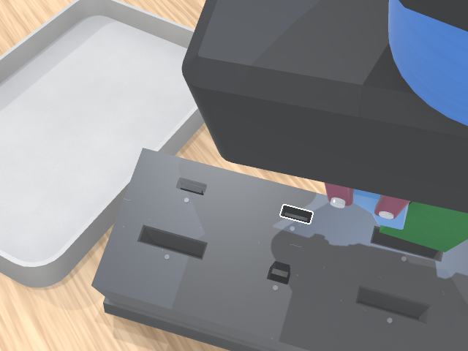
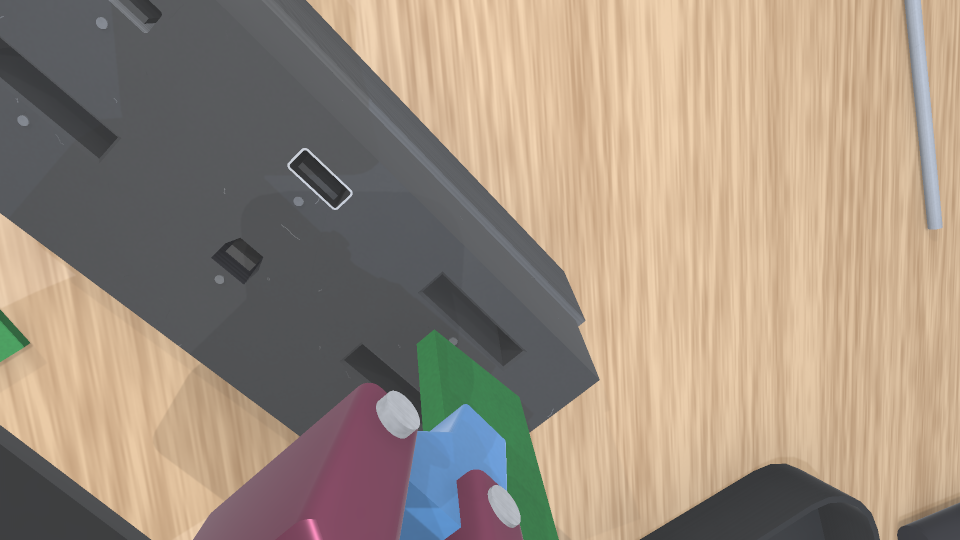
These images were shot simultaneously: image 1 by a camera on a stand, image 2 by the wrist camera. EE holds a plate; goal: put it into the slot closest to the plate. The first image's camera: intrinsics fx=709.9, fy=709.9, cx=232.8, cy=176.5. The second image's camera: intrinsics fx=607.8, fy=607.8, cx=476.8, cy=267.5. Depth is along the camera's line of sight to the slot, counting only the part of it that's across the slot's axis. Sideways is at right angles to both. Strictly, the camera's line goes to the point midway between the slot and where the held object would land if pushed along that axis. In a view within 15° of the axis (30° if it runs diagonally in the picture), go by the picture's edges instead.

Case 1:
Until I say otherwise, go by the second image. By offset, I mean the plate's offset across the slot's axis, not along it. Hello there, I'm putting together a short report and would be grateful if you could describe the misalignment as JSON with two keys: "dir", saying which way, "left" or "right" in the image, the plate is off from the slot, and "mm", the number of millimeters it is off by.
{"dir": "left", "mm": 1.6}
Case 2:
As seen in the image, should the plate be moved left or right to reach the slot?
Right
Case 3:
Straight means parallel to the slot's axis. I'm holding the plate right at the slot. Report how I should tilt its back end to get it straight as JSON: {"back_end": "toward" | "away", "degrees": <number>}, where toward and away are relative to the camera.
{"back_end": "toward", "degrees": 7.0}
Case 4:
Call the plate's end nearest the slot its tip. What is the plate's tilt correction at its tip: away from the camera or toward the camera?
The tip needs 7.0° away from the camera.
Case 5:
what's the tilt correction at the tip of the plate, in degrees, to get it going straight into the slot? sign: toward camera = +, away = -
-7.0°
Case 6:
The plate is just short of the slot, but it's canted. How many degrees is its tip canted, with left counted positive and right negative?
+4.4°
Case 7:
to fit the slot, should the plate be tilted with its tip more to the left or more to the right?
right
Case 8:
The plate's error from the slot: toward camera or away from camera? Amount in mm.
Away from camera, 1.3 mm.
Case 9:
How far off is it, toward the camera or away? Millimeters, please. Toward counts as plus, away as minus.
-1.3 mm
